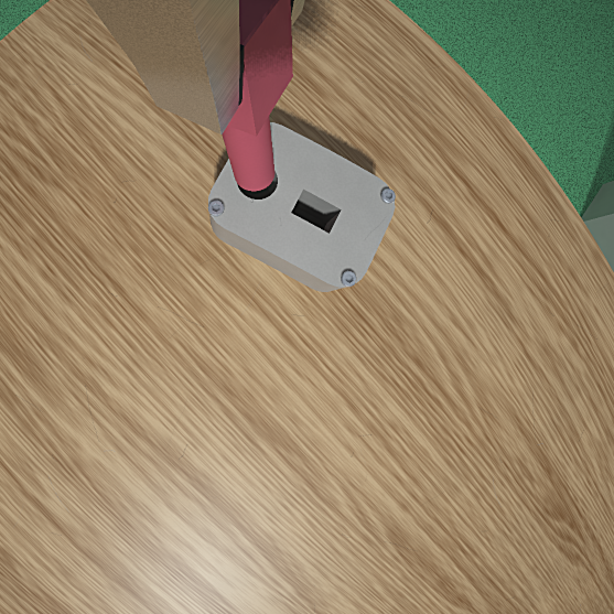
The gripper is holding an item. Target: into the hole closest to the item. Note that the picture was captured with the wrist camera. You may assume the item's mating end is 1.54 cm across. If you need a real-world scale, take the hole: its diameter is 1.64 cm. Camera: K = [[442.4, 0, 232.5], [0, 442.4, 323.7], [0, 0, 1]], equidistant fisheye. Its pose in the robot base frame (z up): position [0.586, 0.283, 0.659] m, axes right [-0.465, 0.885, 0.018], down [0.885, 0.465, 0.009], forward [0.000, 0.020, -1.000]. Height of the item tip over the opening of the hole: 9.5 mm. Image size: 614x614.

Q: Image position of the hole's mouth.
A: (257, 180)
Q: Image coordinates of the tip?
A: (254, 172)
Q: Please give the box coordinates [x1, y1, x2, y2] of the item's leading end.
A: [234, 155, 274, 191]
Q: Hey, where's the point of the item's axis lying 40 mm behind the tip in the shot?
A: (242, 113)
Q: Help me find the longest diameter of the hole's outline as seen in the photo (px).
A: 41 px
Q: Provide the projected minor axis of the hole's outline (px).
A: 38 px
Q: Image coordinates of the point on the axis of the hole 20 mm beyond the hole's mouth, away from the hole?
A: (261, 162)
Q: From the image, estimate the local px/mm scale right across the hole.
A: 2.5
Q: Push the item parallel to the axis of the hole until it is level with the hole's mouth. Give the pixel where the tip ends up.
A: (252, 180)
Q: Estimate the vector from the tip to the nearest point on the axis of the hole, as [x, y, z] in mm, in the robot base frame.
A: [-1.0, 1.5, 0.0]
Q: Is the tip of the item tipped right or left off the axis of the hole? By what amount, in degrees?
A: right, 10 degrees
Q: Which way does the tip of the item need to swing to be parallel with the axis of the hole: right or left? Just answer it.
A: left
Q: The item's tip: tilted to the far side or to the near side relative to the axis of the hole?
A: near side
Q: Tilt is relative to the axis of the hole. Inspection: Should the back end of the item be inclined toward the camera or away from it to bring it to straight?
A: The back end should be inclined 6° toward the camera.
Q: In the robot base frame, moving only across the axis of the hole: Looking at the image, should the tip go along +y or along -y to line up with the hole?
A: +y
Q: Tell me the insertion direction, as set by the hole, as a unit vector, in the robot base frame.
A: [0.00, 0.00, -1.00]
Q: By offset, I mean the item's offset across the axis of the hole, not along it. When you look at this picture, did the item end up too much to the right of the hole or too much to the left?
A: left
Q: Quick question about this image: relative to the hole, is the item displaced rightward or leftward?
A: It's displaced leftward.
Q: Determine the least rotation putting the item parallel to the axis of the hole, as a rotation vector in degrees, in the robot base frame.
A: [-11, 3, 0]
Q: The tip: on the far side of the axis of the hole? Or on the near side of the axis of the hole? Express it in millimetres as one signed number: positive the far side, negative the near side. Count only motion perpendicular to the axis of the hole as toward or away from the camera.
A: -0.6
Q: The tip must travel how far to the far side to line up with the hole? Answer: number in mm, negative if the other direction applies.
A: +0.6
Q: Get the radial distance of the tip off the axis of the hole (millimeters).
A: 1.8 mm
